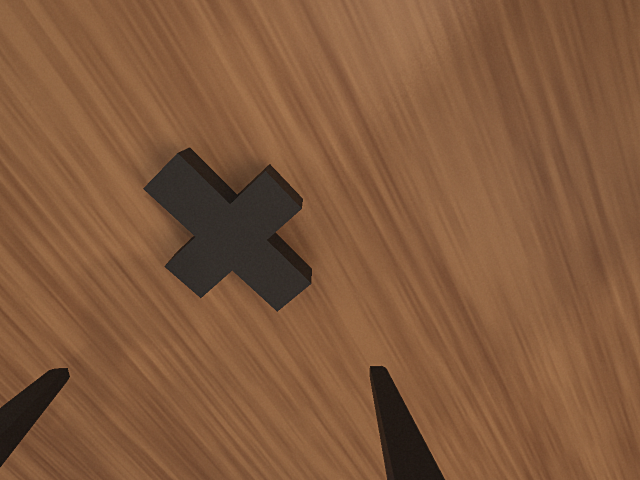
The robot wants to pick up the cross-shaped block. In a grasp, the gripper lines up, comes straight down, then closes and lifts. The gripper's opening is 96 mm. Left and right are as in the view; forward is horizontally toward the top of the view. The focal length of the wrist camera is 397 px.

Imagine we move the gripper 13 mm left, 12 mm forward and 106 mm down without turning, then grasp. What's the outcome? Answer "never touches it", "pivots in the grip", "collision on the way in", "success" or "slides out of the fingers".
success
